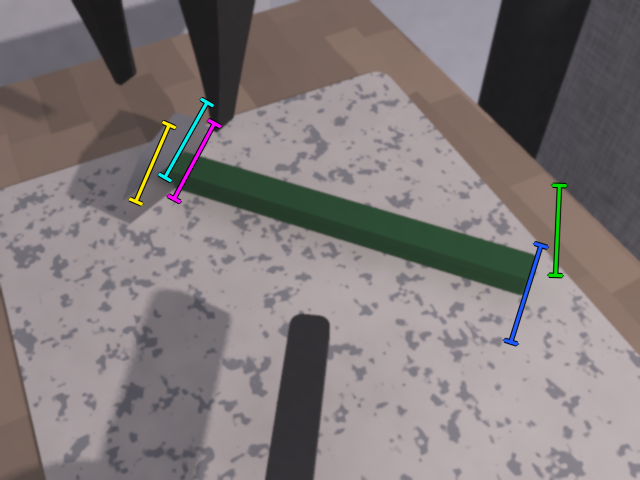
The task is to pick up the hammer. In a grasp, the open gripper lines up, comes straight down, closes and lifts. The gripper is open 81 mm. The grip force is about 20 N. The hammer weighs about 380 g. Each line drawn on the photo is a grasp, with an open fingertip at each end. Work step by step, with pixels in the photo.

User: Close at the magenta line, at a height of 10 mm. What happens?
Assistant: Open fingertips: (174, 198) and (214, 123)
Way in: clear.
The fingers overlap it by 14 mm from their tips.
Width at the pads: 53 mm
Once gripped, the pads press on it about 5° from head-on.
Weight: about 380 g
Center of mass: (192, 168), 11 mm horizontally from the middle of where it's gripped
The pads can hold that.
Answer: It's held firmly, and lifts cleanly.
